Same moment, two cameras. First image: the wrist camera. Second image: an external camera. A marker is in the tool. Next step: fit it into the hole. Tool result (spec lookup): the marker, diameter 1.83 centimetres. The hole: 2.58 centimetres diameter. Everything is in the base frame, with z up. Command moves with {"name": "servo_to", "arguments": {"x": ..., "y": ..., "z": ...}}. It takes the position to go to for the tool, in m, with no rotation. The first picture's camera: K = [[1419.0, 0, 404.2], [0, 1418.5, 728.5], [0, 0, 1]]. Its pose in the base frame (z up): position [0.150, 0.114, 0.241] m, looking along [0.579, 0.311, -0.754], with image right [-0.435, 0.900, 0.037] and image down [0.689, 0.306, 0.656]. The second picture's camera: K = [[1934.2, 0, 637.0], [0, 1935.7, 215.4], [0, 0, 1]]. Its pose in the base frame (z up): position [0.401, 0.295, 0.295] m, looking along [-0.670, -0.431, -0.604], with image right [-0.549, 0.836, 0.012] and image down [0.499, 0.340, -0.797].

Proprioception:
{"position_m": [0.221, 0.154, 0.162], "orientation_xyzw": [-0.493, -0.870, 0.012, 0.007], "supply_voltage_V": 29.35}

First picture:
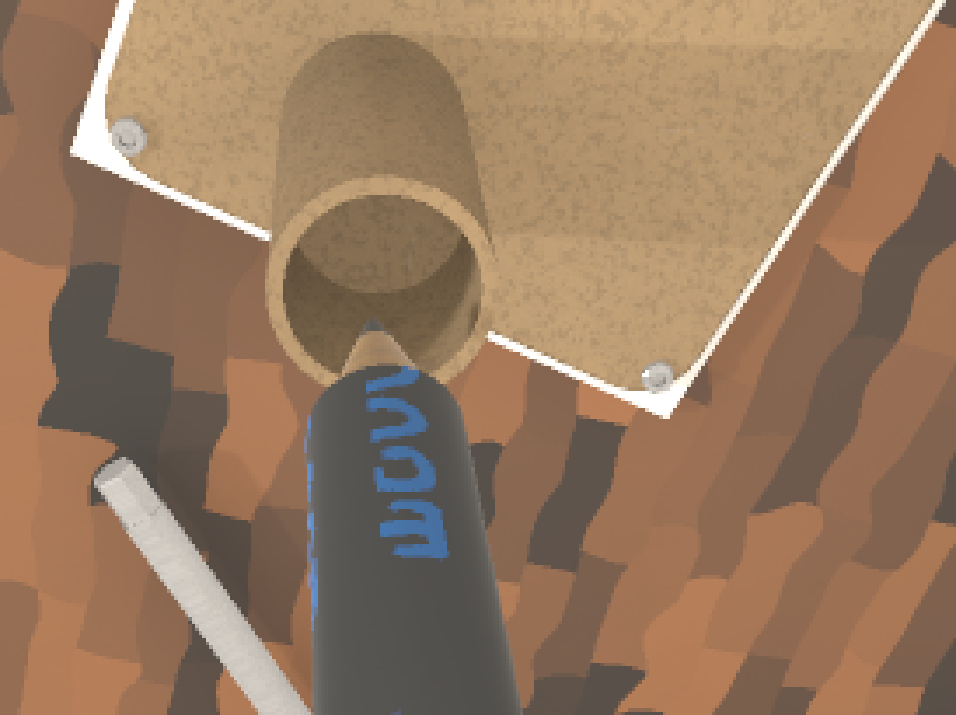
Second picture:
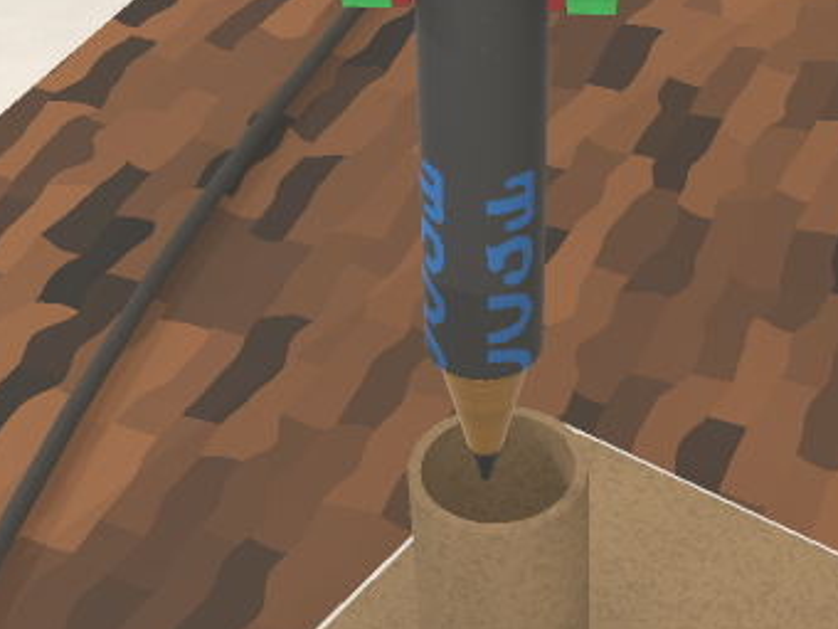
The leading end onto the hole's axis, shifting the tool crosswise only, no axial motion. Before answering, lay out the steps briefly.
Now at [0.221, 0.154, 0.162]
Move by [-0.004, 0.000, 0.000]
x: 0.221 - 0.004 = 0.217
y: 0.154 + 0.000 = 0.154
z: 0.162 + 0.000 = 0.162
Answer: {"name": "servo_to", "arguments": {"x": 0.217, "y": 0.154, "z": 0.162}}
